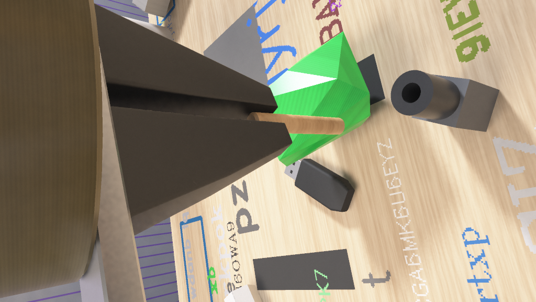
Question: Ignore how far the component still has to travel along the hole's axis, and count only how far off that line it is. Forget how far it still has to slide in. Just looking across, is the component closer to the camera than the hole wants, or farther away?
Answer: farther away
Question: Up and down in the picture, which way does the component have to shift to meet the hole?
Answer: Up
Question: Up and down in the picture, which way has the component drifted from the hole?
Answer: Down
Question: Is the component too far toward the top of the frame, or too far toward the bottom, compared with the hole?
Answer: Too far toward the bottom
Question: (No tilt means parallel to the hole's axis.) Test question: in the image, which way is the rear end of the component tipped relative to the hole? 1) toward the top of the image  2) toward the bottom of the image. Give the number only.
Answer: 2
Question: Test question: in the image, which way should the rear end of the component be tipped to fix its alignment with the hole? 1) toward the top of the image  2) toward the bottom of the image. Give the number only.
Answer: 1
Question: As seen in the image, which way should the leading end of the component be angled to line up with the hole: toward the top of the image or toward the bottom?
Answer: bottom
